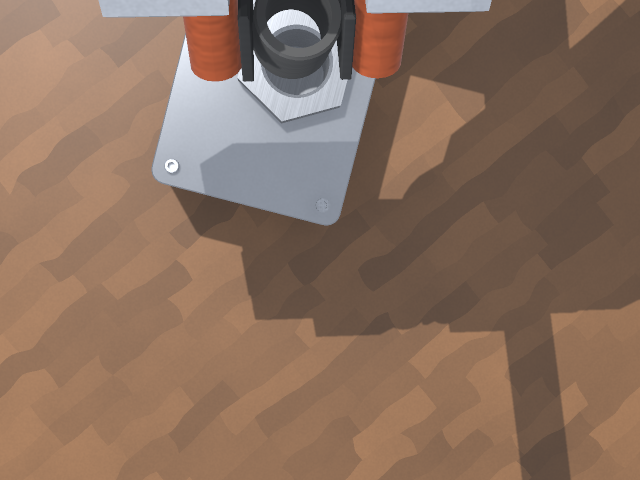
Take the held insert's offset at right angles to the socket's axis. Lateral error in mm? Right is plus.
-3.2 mm
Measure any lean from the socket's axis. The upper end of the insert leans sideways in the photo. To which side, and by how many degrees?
Right, 2°
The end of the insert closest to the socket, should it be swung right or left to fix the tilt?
It should be swung right.
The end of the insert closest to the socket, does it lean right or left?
It leans left.
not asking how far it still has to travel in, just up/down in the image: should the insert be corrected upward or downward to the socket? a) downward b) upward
b
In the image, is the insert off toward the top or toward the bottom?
Bottom
